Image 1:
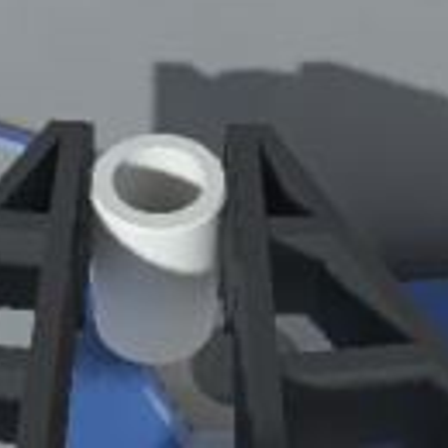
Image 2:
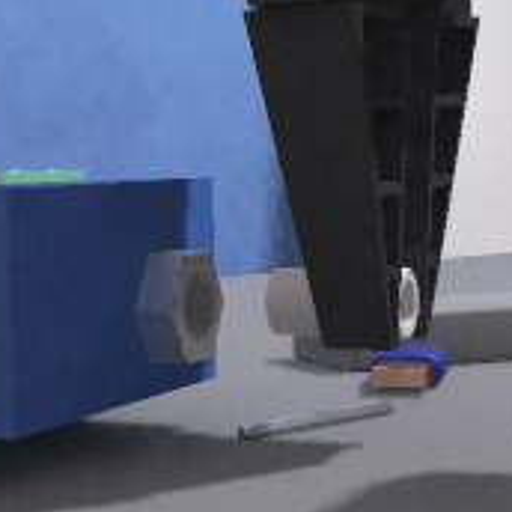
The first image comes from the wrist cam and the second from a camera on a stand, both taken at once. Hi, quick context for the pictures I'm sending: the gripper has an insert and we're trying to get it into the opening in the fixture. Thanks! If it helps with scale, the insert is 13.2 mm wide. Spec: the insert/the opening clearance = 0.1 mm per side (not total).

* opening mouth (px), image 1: (246, 363)
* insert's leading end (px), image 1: (154, 316)
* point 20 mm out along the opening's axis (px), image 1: (260, 277)
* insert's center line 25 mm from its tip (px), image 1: (158, 183)
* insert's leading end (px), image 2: (278, 301)
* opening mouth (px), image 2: (199, 306)
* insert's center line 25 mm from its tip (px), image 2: (405, 303)
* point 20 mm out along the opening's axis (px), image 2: (298, 308)
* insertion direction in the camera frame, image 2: [-0.85, -0.02, 0.53]
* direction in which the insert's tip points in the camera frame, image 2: [-0.85, -0.02, 0.53]
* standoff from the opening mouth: 11.7 mm
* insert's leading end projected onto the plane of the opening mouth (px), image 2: (222, 300)
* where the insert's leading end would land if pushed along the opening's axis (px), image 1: (153, 363)
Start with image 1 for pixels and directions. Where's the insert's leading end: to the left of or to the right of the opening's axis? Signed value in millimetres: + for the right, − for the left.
-11.1
